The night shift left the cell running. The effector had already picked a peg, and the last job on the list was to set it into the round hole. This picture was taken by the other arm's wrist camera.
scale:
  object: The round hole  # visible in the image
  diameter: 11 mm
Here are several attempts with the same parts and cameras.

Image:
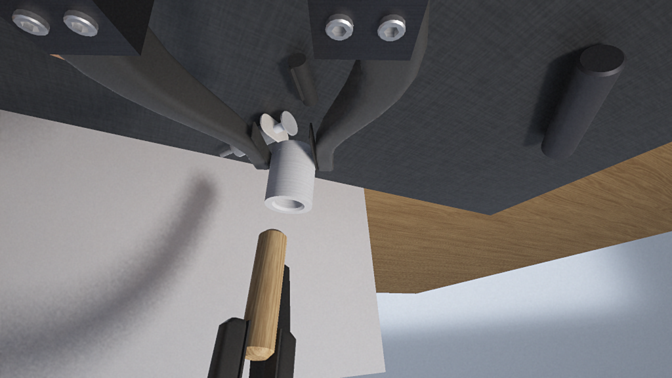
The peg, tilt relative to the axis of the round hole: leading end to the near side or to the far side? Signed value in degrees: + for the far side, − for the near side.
15
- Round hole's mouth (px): [288, 205]
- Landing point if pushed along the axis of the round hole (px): [277, 204]

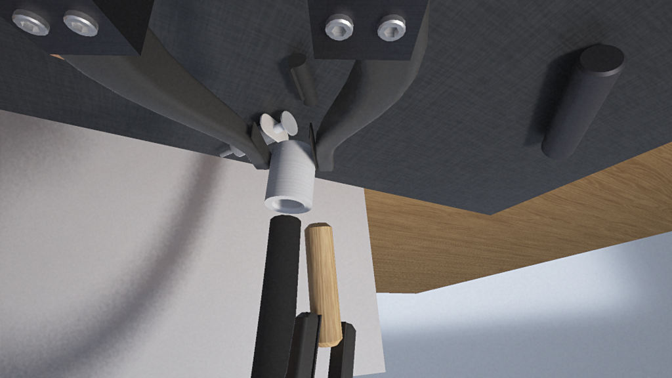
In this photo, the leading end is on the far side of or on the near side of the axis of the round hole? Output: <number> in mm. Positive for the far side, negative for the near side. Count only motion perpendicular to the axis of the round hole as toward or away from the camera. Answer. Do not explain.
-2.9
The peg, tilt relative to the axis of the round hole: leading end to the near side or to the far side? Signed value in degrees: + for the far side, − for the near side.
-10
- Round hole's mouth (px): [288, 205]
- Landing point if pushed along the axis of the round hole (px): [319, 205]

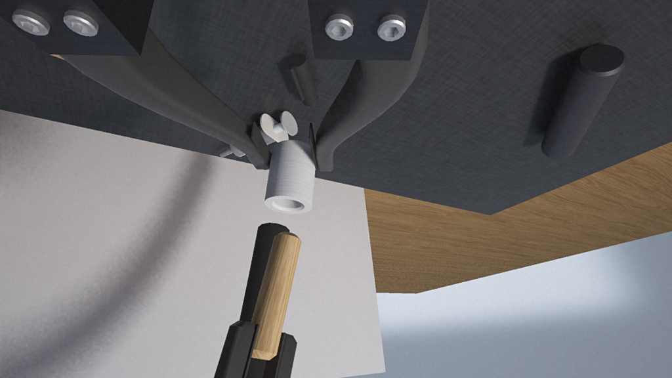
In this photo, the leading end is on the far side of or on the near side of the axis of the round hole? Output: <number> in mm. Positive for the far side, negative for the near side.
2.1
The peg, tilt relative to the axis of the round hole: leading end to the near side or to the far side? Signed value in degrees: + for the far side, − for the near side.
6
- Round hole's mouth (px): [288, 205]
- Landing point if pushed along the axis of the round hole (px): [292, 207]

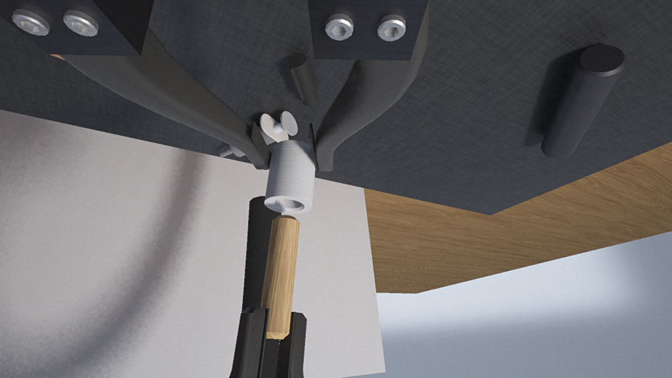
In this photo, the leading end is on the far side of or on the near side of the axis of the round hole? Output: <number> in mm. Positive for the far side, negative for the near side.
0.0
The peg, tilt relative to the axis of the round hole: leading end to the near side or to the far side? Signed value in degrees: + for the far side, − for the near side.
0
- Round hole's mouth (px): [288, 205]
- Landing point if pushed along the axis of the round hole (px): [288, 205]

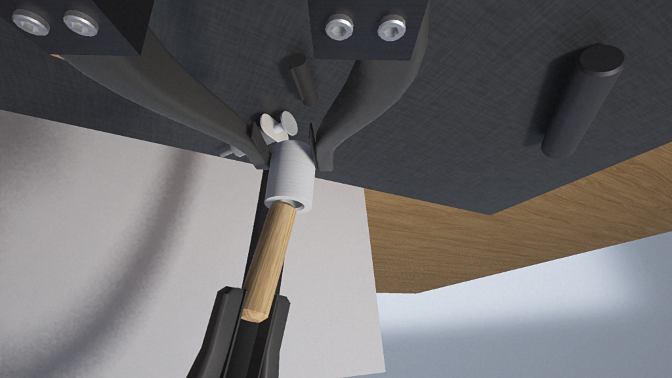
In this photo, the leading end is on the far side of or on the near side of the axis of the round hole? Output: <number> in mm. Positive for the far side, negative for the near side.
-1.0
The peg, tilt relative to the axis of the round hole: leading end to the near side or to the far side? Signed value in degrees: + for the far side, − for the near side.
7
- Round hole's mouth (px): [288, 205]
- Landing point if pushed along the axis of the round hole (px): [284, 204]
